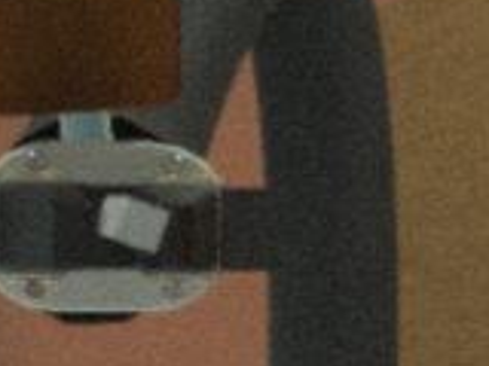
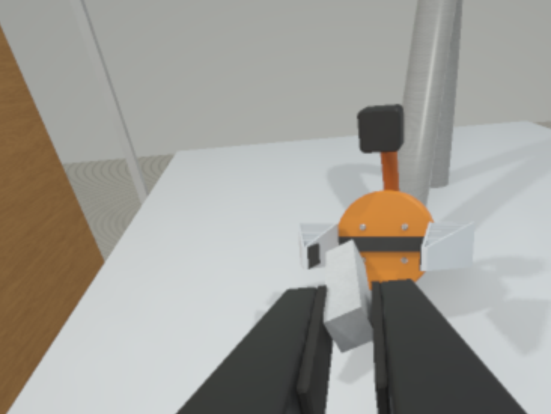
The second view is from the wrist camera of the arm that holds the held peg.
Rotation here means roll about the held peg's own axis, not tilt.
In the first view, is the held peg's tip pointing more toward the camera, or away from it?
Toward
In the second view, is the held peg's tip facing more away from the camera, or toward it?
Away
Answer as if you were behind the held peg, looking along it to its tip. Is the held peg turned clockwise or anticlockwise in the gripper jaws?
Anticlockwise
